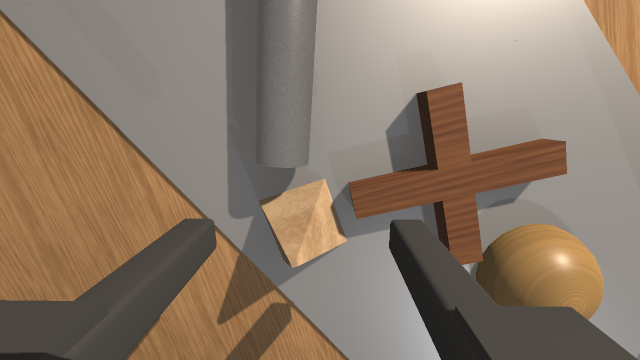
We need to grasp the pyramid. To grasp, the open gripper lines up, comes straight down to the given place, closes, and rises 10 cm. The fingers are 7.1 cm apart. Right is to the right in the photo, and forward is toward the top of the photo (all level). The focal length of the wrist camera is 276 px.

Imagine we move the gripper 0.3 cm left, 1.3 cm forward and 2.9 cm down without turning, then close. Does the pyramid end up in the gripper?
No.
